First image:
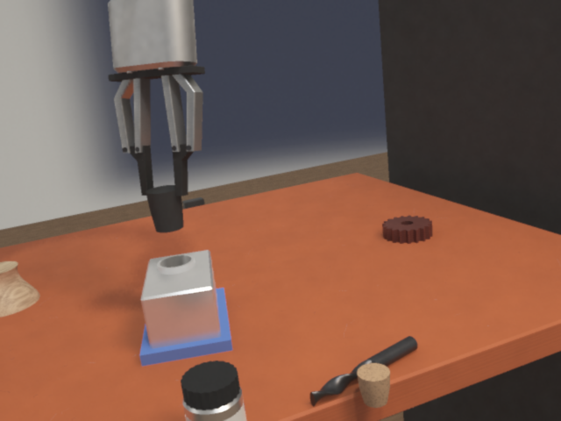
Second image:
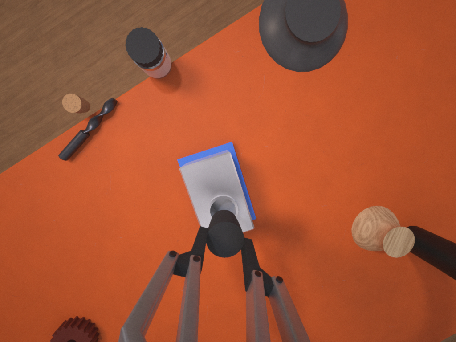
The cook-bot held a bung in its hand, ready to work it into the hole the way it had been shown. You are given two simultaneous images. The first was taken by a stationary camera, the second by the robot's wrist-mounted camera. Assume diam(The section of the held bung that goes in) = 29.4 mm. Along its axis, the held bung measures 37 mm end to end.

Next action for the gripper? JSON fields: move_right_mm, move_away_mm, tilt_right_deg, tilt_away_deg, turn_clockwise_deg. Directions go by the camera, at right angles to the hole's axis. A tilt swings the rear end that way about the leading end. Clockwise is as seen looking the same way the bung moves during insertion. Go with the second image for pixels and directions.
{"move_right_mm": 0.0, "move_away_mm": 0.0, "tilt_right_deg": 0, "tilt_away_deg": 0, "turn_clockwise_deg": 0}
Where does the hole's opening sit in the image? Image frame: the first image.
[175, 261]
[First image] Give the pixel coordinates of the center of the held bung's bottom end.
[169, 228]
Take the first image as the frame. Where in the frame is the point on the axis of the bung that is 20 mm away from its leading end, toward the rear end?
[166, 207]
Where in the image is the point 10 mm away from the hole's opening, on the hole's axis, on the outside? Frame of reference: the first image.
[173, 251]
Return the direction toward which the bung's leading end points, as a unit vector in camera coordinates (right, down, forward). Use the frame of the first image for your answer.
[0.12, 0.95, 0.28]
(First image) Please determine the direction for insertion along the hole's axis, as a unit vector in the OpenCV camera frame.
[0.12, 0.95, 0.28]
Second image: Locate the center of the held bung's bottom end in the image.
[223, 222]
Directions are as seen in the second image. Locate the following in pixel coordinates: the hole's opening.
[223, 210]
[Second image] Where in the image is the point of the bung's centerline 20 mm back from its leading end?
[224, 230]
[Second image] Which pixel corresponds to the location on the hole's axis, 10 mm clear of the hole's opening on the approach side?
[223, 214]
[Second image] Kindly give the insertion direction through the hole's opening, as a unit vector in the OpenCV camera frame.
[-0.05, -0.15, 0.99]
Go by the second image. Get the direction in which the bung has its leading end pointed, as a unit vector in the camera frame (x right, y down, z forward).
[-0.05, -0.15, 0.99]
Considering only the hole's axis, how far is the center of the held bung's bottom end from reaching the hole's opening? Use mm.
32.7 mm
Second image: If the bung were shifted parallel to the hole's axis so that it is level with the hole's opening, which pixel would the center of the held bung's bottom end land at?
[223, 210]
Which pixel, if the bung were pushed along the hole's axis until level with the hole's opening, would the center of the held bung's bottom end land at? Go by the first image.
[175, 261]
